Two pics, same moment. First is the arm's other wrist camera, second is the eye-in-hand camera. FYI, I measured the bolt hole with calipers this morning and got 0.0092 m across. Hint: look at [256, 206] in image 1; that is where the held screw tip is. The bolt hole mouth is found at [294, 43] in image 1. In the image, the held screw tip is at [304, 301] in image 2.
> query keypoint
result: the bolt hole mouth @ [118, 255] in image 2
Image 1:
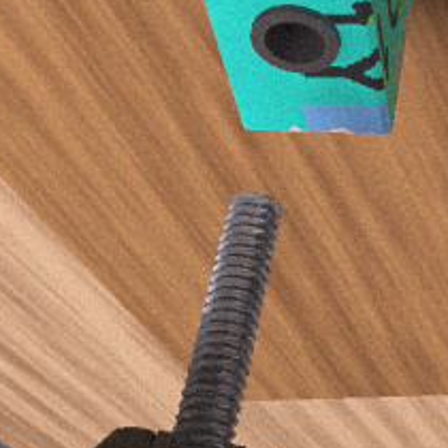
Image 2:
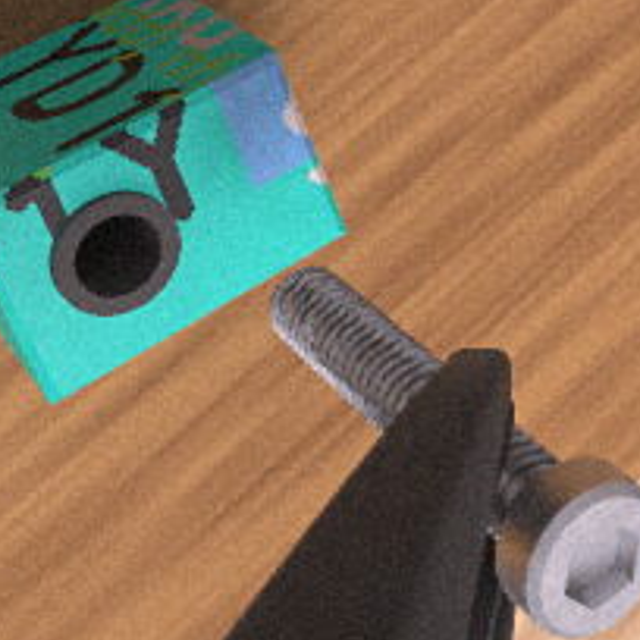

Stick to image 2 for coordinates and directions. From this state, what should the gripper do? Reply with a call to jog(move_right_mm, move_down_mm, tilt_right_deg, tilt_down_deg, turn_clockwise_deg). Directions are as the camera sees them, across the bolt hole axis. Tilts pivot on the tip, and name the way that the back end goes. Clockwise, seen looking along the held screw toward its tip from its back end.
jog(-11.4, -0.2, 0, 0, 0)
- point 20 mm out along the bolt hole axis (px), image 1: [269, 152]
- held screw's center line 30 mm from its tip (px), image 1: [210, 403]
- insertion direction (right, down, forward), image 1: [0.13, -0.76, 0.64]
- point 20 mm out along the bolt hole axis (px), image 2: [185, 326]
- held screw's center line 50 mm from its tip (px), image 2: [568, 535]
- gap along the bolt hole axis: 21.6 mm
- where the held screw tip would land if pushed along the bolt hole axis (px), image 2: [224, 230]
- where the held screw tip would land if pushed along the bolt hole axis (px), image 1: [283, 90]
